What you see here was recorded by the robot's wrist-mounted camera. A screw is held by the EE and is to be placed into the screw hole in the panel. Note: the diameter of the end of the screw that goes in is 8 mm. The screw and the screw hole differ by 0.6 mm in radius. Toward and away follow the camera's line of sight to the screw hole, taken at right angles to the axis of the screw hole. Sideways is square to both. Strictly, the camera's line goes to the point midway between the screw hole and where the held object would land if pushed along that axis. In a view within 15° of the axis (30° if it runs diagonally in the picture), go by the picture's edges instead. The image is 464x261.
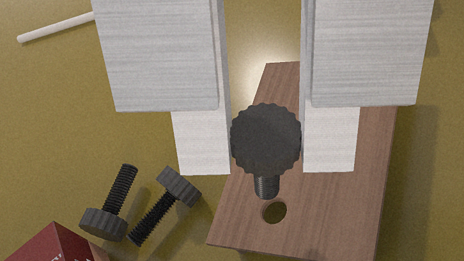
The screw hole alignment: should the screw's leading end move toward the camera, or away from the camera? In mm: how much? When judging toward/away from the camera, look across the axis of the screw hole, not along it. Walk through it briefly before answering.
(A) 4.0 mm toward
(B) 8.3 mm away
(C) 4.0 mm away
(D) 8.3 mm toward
Tip at (267, 189), screw hole at (273, 210)
Gap along the axis ≈ 17.6 mm
Pushed straight in, it lands at (286, 212)
Its miss has a component of 9.9 px toward the camera
Scale that way ≈ 2.49 px/mm
Offset = 9.9 / 2.49 = 4.0 mm
=> C

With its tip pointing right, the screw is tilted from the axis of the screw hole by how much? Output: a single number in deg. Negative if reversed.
-17

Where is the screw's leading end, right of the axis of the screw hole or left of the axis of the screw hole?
Right

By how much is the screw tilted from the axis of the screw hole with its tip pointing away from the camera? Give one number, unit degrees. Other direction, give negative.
14

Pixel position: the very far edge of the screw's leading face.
(260, 180)

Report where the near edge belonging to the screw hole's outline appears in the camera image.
(281, 219)

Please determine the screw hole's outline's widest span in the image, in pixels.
27 px

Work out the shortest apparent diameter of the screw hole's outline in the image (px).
23 px

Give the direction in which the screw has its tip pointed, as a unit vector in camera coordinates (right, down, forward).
[0.03, 0.60, 0.80]

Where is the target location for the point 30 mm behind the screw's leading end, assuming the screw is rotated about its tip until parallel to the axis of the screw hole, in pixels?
(224, 138)

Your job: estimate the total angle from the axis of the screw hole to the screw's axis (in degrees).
22 deg
